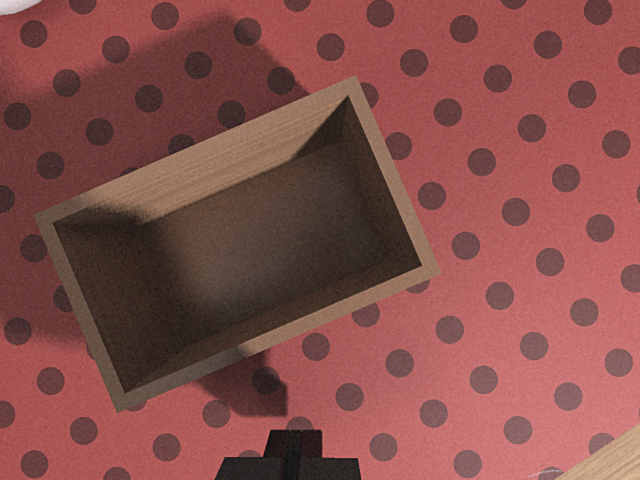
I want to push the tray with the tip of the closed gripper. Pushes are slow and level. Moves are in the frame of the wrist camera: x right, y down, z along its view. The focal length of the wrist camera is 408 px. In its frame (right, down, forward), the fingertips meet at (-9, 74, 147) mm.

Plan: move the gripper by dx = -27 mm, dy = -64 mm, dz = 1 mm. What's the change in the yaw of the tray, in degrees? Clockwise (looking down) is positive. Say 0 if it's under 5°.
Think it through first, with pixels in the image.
The push goes from (296, 446) to (222, 268).
In the image, it goes mostly up.
The center of mass is at (255, 243).
The push's line passes left of the center of mass.
Pushing up, left of the center of mass, turns it clockwise.
Answer: 25

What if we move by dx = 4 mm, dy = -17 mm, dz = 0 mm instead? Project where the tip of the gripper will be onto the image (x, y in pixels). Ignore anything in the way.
(307, 397)
